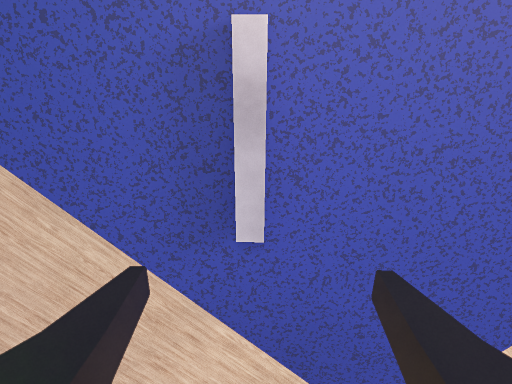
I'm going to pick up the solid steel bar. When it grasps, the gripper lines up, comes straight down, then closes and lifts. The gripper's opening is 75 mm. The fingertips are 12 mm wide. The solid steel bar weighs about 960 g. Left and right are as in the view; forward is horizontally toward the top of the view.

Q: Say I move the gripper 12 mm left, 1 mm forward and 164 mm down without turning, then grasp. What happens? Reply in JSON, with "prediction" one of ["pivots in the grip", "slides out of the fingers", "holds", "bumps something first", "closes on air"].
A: {"prediction": "holds"}

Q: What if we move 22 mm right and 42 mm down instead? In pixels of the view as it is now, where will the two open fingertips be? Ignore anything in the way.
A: [226, 221] and [393, 223]

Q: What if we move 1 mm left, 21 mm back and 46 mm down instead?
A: [182, 255] and [337, 258]
